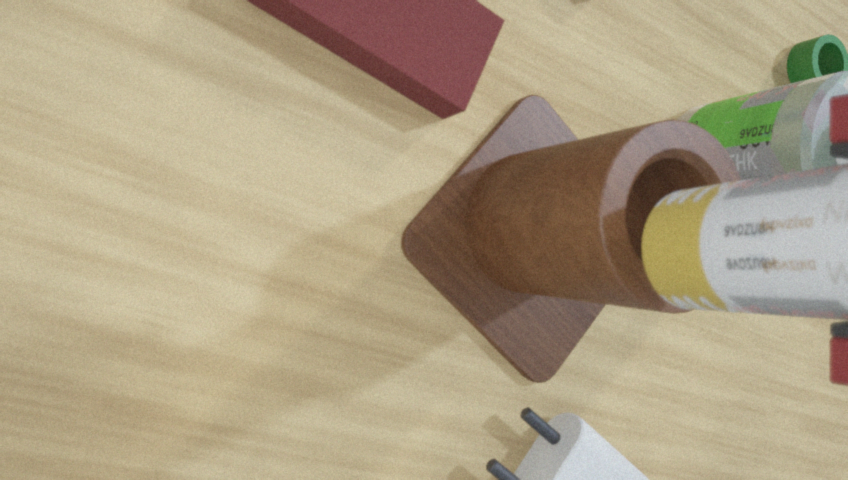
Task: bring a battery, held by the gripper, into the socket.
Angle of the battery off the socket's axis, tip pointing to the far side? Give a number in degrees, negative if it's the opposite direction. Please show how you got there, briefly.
If it were straight, the battery would be seen about 46° from end-on
It's seen about 44° from end-on
Its tail end leans 46 - 44 = 2° to the near side, so its tip points to the far side
Answer: 2

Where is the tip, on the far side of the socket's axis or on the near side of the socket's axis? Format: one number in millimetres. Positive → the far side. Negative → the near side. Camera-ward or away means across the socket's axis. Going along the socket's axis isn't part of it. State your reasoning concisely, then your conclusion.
Tip at (689, 249), socket at (678, 216)
Gap along the axis ≈ 7.8 mm
Pushed straight in, it lands at (662, 249)
Its miss has a component of 16.8 px to the near side
Scale that way ≈ 3.3 px/mm
Offset = 16.8 / 3.3 = 5.1 mm
Answer: -5.1

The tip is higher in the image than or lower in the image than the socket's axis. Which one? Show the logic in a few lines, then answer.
Tip at (689, 249), socket at (678, 216)
Gap along the axis ≈ 7.8 mm
Pushed straight in, it lands at (662, 249)
Its miss has a component of 32.1 px toward the bottom of the picture
Scale that way ≈ 4.33 px/mm
Offset = 32.1 / 4.33 = 7.4 mm
Answer: Lower

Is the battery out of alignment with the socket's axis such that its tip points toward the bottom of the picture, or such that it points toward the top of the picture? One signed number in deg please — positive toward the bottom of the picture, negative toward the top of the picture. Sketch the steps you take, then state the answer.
Tip at (689, 249)
30 mm back along its center line: (816, 243)
If it were straight, that would be at (822, 251)
The difference has a component of 8.4 px toward the top of the picture
At about 5.7 px/mm, that's 8.4 / 5.7 = 1.5 mm
Its tail end leans asin(1.5 / 30) = 3° that way, so its tip points toward the bottom of the picture
Answer: 3
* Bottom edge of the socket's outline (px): (679, 276)
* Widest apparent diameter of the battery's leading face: 119 px
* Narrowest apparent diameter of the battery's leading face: 93 px
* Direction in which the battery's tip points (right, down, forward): [-0.36, 0.05, 0.93]
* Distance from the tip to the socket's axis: 9.0 mm
